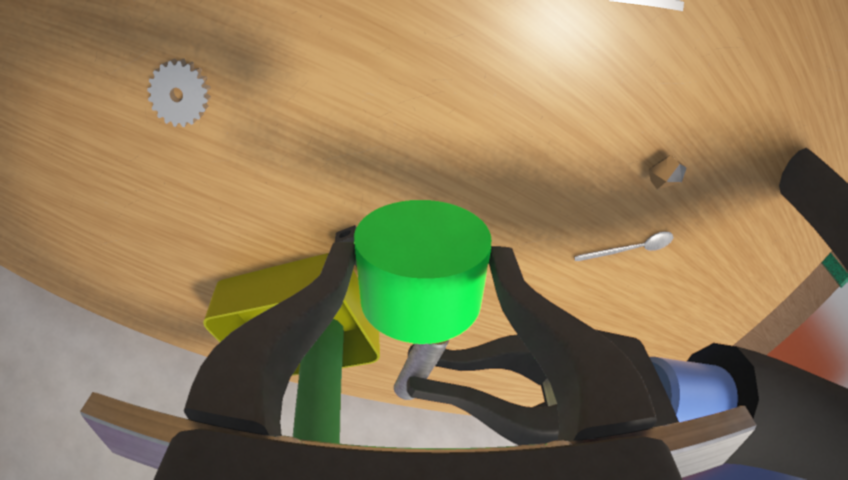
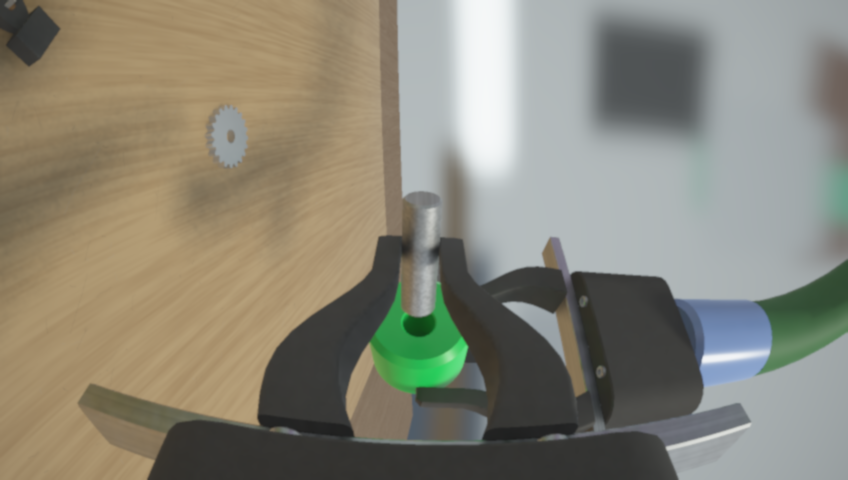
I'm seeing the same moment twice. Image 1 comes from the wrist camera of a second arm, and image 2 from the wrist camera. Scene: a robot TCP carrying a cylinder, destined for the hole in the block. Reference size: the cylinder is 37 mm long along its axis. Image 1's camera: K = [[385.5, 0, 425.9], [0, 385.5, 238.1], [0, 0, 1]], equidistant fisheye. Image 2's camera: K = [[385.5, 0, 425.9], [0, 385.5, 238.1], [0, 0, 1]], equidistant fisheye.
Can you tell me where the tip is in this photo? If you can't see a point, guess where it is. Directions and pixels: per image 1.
[435, 334]
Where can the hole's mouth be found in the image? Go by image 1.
[426, 302]
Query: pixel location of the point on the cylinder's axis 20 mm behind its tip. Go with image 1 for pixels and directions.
[417, 367]
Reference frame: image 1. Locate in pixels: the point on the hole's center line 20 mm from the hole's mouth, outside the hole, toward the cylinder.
[424, 342]
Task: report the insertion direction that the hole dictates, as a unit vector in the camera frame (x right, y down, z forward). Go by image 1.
[0.03, -0.82, -0.57]
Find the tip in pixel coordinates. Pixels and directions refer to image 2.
[417, 306]
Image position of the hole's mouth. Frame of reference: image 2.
[418, 321]
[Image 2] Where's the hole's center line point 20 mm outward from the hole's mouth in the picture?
[419, 289]
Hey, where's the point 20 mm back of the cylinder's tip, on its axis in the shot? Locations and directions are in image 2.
[420, 252]
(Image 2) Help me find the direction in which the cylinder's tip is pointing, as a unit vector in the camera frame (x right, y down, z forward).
[-0.05, 0.87, 0.50]
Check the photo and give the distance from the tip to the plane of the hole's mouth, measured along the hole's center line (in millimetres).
15.8
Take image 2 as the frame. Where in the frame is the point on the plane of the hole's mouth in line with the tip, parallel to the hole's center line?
[417, 331]
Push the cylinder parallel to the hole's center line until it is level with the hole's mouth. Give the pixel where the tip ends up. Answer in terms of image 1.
[438, 302]
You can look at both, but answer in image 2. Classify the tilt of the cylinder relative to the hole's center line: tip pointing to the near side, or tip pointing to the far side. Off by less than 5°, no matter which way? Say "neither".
near side
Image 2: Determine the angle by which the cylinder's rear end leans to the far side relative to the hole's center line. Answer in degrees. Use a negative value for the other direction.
17
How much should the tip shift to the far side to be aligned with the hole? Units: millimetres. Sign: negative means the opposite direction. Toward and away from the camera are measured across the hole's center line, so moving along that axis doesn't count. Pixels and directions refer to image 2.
3.9
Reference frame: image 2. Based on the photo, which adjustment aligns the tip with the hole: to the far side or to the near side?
far side
